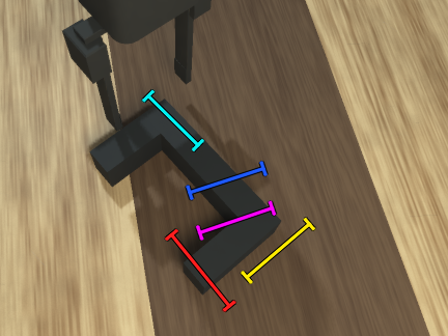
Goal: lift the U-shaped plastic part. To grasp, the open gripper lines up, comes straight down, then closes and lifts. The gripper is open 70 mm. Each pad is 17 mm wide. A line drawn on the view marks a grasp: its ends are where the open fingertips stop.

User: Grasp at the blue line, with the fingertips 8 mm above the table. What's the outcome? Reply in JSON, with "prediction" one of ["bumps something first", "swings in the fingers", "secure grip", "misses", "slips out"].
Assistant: {"prediction": "secure grip"}
